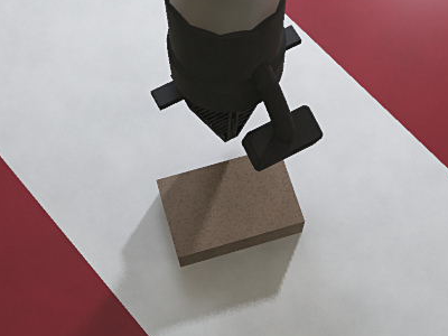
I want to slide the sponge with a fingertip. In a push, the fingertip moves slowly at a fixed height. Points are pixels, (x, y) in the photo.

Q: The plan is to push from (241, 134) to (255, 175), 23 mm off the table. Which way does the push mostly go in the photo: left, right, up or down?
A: down

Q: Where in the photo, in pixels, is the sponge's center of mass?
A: (229, 206)

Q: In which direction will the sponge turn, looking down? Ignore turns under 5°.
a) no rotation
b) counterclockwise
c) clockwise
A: c
